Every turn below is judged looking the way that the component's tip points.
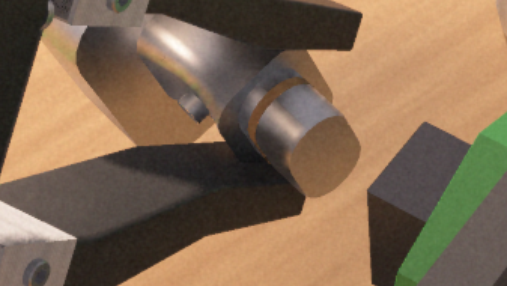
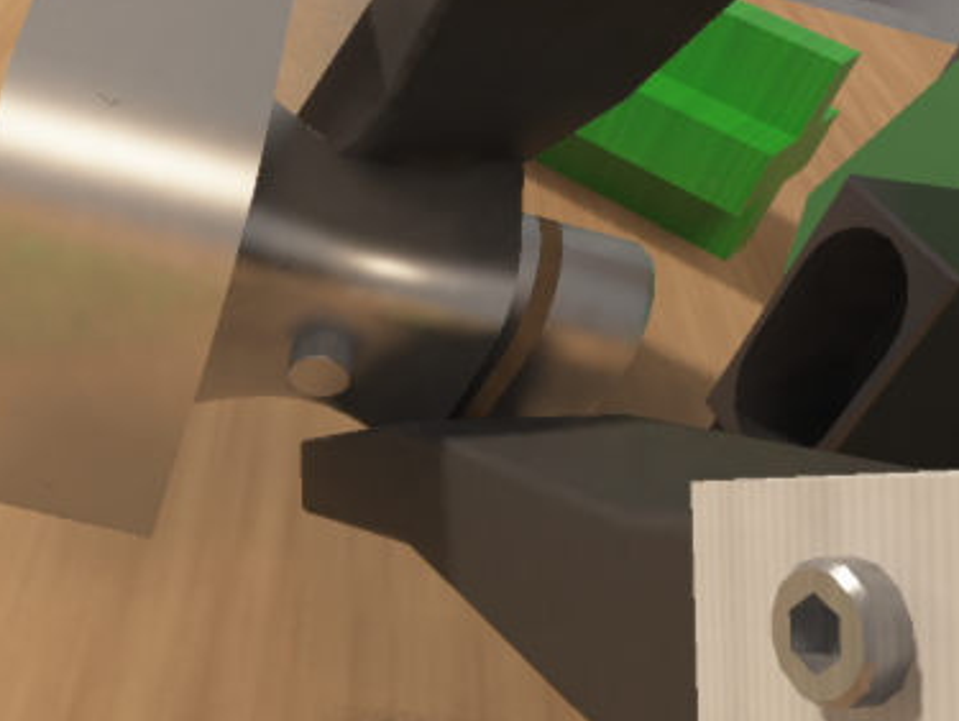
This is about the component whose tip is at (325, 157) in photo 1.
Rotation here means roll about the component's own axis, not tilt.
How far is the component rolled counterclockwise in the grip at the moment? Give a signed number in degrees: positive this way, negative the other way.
31
